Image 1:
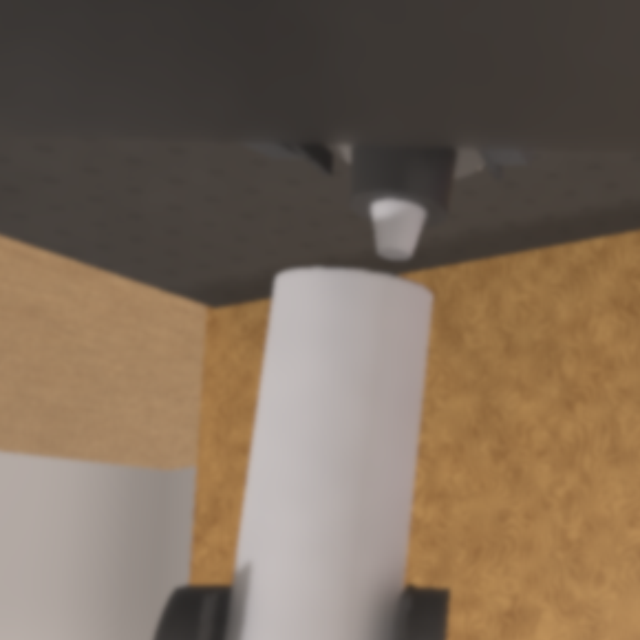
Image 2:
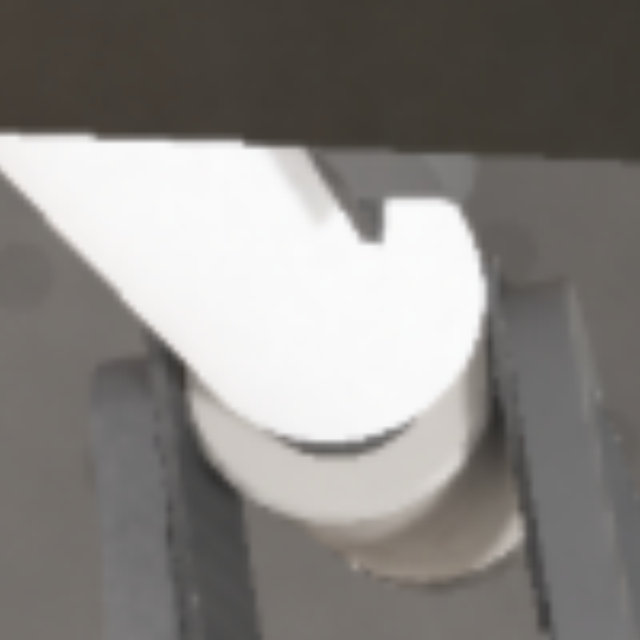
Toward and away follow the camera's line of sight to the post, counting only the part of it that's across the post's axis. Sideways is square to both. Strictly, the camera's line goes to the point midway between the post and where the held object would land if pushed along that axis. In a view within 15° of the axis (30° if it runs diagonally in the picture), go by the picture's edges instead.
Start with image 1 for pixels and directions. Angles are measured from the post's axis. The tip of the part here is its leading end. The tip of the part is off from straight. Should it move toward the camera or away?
away
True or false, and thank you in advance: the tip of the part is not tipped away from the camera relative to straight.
True
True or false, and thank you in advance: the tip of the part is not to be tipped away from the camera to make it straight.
False
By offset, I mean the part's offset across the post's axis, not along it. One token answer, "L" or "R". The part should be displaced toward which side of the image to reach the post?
R
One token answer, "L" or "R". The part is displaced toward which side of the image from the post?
L
